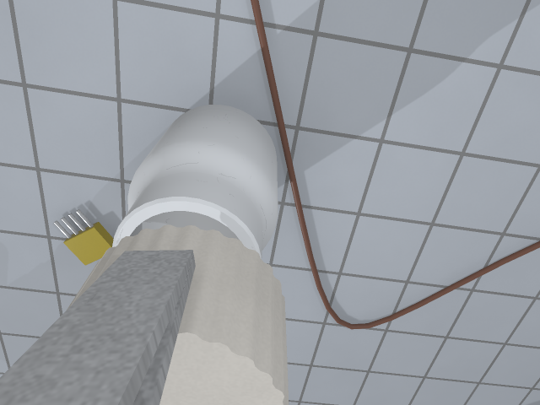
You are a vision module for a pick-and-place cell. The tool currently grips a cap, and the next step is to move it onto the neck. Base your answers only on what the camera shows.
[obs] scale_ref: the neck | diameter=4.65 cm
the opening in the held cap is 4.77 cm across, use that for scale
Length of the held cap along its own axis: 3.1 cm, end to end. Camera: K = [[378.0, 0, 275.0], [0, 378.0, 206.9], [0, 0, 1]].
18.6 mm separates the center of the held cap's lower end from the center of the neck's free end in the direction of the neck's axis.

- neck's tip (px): (187, 263)
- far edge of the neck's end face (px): (173, 312)
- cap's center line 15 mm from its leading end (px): (176, 351)
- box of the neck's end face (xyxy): [114, 201, 257, 314]
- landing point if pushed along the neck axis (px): (200, 263)
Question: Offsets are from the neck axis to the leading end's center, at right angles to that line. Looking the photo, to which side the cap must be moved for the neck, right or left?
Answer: Left
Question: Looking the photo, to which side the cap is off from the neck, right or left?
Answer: Right
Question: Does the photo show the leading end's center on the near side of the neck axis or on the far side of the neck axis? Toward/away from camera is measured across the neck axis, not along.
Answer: near side
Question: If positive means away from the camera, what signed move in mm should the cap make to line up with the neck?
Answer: +2 mm
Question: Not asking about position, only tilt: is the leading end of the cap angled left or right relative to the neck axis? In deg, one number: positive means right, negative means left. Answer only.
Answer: 0.0
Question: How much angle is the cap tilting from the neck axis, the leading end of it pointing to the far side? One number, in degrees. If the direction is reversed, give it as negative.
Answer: 0.0
